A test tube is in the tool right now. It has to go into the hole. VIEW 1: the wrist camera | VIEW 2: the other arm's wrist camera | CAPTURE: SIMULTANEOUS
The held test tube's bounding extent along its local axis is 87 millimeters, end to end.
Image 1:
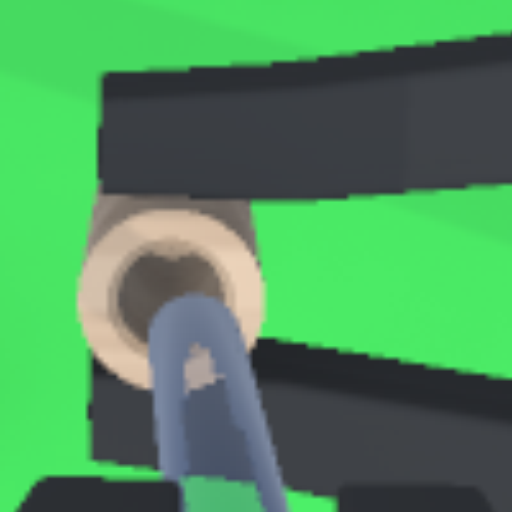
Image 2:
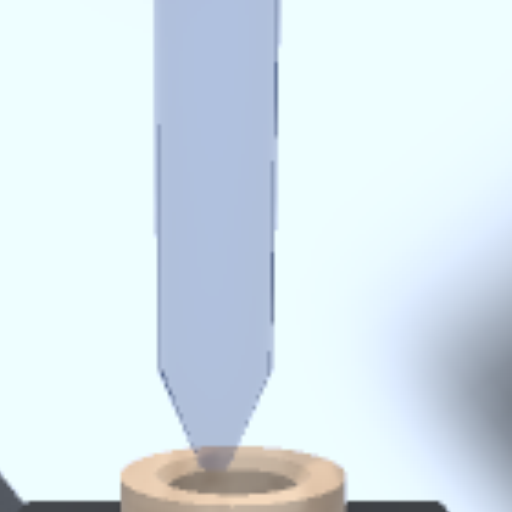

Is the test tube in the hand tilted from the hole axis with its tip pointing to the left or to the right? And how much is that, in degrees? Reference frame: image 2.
left, 1 degree
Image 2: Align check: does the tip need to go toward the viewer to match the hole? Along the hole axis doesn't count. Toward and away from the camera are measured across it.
no
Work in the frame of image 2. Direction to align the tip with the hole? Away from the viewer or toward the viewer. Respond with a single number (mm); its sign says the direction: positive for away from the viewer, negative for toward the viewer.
1.8
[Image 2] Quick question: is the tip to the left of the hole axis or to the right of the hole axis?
left
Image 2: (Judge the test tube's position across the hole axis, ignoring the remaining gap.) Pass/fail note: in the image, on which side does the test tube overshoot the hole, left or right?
Left
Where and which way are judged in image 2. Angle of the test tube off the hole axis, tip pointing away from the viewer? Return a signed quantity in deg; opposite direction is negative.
2
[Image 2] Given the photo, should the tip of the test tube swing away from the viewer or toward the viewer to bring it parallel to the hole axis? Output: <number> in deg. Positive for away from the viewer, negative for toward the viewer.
-2
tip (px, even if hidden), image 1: (191, 320)
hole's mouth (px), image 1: (171, 301)
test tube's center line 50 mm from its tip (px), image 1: (223, 497)
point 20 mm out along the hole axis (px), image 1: (170, 361)
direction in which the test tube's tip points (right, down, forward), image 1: [-0.08, -0.33, 0.94]
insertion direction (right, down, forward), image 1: [-0.04, -0.34, 0.94]
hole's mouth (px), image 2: (233, 473)
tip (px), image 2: (214, 466)
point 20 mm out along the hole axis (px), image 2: (233, 195)
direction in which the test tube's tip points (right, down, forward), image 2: [-0.01, 0.93, 0.36]
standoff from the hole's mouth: 1.0 mm
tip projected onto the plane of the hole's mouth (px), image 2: (214, 480)
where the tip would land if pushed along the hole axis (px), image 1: (191, 317)
